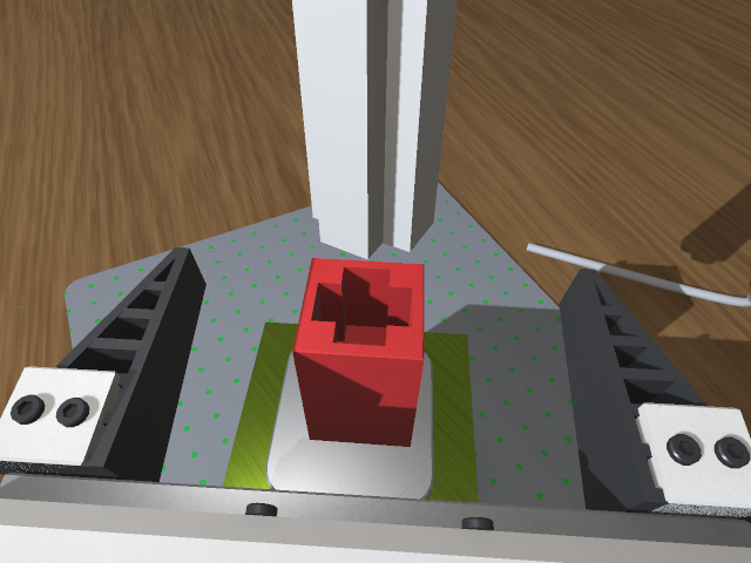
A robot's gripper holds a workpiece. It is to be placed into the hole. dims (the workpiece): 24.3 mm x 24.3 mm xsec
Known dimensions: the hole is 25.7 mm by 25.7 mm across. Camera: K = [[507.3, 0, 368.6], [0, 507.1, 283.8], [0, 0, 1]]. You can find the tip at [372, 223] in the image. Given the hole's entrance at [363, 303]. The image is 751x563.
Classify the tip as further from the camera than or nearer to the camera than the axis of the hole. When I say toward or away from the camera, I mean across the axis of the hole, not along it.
further
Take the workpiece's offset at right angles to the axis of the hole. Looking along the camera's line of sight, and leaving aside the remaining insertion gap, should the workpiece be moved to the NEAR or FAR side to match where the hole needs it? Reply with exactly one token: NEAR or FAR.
NEAR
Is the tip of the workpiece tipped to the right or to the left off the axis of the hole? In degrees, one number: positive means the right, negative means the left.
0
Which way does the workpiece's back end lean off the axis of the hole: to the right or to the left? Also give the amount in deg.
0 deg
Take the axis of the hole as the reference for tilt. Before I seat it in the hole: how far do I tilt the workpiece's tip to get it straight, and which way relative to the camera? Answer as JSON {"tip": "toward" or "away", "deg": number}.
{"tip": "away", "deg": 5}
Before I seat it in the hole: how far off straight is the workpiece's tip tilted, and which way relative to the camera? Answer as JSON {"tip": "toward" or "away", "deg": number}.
{"tip": "toward", "deg": 5}
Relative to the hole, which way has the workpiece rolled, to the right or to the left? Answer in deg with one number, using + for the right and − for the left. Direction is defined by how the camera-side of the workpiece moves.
-26
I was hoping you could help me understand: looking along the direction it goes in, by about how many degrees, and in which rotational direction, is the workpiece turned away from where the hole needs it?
26° clockwise
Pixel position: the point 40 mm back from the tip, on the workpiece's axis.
[373, 33]
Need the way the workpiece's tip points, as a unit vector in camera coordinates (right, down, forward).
[0.00, 0.72, 0.69]
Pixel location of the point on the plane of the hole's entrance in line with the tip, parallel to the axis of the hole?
[371, 299]
